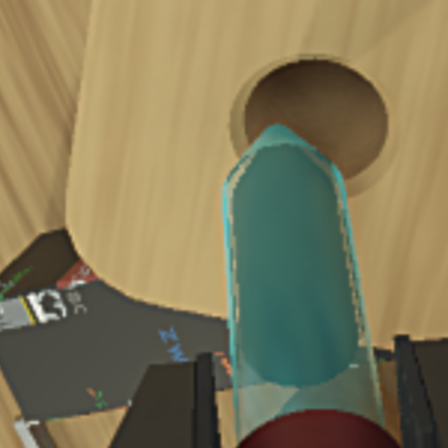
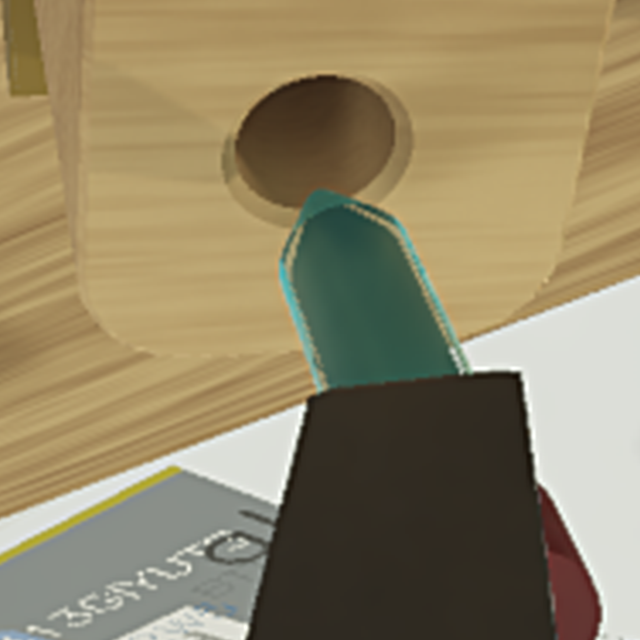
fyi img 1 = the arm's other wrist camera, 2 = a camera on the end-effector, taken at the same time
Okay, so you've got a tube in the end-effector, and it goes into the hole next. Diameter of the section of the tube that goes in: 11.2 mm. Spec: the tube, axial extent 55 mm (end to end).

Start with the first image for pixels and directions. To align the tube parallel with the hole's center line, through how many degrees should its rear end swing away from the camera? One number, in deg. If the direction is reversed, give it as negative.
-0.4
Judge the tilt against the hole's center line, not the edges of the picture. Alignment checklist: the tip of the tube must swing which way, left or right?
right
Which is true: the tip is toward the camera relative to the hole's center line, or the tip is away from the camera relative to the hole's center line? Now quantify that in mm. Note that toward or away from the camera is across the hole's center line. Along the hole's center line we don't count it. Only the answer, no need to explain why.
0 mm
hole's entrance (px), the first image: (315, 129)
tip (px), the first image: (276, 136)
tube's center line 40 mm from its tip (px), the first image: (309, 421)
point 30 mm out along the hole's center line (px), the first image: (296, 318)
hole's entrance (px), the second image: (318, 152)
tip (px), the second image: (321, 203)
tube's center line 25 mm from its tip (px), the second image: (388, 365)
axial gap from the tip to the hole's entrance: 3 mm
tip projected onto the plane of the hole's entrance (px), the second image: (315, 185)
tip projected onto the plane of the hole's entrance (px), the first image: (278, 123)
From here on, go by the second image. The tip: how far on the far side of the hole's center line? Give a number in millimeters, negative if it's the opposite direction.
3
